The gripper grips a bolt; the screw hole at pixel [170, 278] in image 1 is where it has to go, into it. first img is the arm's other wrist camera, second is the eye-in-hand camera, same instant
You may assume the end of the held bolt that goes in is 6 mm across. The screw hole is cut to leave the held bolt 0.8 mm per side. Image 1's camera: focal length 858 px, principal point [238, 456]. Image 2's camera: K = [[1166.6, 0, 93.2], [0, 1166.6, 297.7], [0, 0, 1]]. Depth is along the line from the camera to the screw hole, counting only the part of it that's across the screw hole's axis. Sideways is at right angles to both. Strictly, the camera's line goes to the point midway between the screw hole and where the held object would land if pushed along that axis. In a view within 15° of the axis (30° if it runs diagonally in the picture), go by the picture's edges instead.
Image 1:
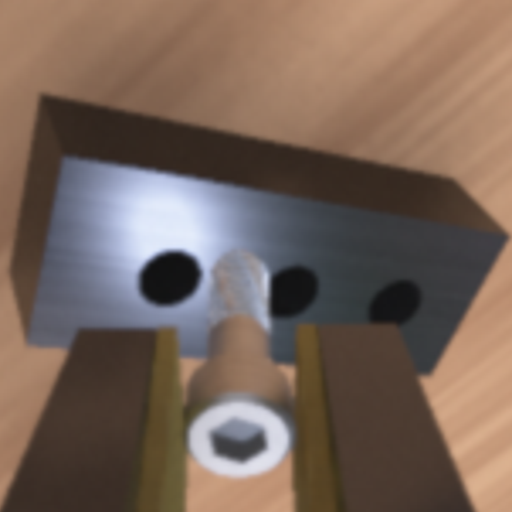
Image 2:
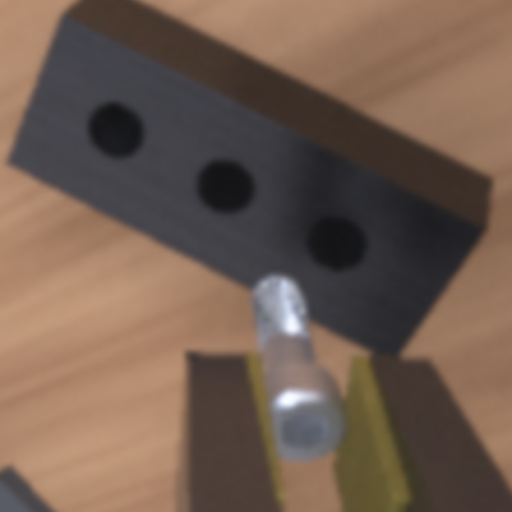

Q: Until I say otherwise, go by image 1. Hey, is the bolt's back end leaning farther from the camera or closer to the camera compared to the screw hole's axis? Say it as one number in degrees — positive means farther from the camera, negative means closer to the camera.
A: -8
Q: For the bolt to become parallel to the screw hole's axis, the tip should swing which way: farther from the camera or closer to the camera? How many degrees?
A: Closer, 8 degrees
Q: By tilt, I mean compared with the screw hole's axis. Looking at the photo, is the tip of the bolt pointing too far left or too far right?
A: It's pointing too far right.
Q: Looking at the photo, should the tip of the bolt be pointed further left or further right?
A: It should be pointed further left.
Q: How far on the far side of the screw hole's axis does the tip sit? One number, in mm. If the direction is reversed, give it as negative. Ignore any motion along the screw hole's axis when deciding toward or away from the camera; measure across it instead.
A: -2.2
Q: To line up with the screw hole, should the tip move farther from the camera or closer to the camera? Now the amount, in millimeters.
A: Farther, 2.2 mm
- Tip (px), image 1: [238, 274]
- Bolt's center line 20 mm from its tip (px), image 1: [238, 402]
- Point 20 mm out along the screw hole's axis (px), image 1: [223, 394]
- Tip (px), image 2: [275, 297]
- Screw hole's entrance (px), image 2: [336, 244]
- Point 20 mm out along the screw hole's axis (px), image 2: [308, 327]
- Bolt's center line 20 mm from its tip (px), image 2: [297, 401]
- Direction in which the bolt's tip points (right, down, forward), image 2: [0.02, -0.55, 0.83]
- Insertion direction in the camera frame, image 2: [0.32, -0.49, 0.81]
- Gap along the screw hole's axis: 7.8 mm
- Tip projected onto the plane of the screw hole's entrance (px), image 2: [288, 267]
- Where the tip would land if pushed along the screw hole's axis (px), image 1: [216, 235]
